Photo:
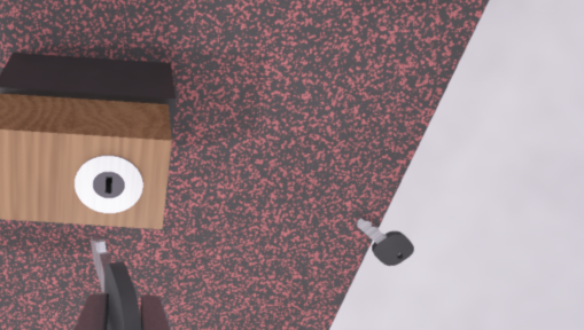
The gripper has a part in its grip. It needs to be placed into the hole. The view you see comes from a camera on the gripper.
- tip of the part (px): [95, 239]
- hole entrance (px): [108, 185]
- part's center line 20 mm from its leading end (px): [109, 284]
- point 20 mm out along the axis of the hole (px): [105, 215]
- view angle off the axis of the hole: 36°
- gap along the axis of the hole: 73.8 mm
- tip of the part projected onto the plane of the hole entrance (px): [110, 111]

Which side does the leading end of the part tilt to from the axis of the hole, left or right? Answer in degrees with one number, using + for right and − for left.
-13

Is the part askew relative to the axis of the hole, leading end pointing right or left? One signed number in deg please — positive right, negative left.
-13

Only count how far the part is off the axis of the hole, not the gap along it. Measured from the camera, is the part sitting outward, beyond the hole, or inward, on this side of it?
Inward

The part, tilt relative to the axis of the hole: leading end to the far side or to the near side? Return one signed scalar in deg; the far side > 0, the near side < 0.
11
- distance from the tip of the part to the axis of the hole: 35.1 mm
